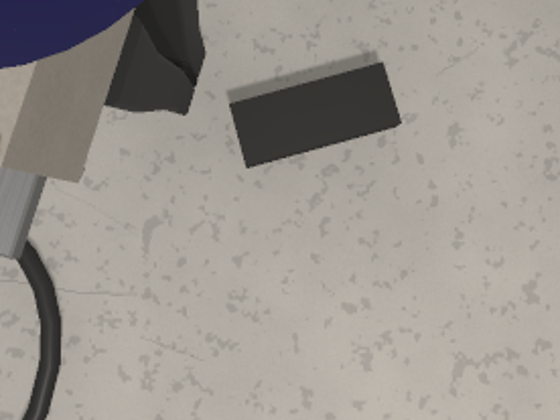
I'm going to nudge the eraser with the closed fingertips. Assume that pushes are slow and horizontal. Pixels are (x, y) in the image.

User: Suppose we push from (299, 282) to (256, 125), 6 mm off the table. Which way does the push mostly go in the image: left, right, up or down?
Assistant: up

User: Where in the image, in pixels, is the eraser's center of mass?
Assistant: (314, 115)

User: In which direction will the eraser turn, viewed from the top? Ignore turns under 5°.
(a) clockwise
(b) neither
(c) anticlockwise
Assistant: a
